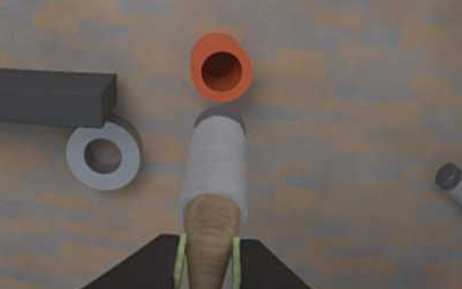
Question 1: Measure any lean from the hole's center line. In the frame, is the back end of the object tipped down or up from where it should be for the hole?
down
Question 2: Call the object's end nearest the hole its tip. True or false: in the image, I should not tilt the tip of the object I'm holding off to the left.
False
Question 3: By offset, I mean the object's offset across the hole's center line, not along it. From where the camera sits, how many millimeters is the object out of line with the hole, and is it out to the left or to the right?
5 mm, to the left
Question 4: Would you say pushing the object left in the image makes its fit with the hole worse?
Yes
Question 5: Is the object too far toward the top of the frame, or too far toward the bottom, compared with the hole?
Too far toward the bottom
